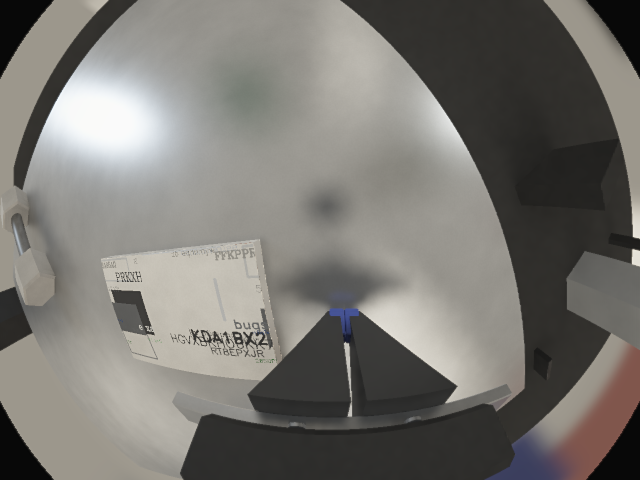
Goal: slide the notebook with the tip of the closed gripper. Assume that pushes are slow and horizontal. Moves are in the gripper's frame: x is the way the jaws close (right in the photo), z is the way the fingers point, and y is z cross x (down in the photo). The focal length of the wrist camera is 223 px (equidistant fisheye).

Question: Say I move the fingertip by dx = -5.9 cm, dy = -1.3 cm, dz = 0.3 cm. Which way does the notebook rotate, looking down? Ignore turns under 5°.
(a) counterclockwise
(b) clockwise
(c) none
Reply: a
